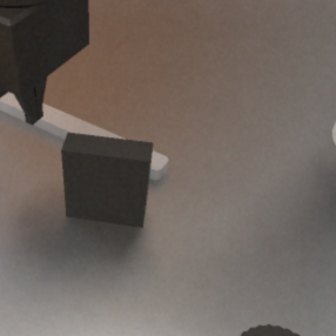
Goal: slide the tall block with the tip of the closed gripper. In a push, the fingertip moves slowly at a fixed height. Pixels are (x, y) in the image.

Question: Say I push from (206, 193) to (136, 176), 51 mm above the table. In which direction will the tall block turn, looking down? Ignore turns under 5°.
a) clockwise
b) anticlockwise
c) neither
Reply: c
